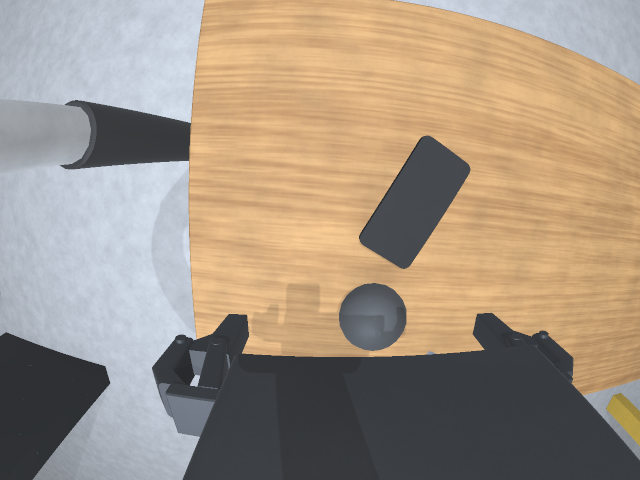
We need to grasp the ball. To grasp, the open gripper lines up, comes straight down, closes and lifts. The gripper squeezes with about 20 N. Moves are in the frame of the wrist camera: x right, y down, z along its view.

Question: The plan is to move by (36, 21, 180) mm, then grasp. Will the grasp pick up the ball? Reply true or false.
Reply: false

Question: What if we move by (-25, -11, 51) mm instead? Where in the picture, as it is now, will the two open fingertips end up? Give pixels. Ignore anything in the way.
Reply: (227, 286) and (402, 289)

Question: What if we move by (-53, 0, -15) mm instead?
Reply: (131, 326) and (373, 340)

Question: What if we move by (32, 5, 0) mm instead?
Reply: (317, 338) and (525, 328)

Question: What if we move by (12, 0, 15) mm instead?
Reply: (278, 319) and (482, 316)

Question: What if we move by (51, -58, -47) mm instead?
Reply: (379, 179) and (619, 199)

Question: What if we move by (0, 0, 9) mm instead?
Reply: (252, 321) and (466, 320)

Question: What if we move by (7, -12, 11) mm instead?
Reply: (265, 297) and (478, 296)
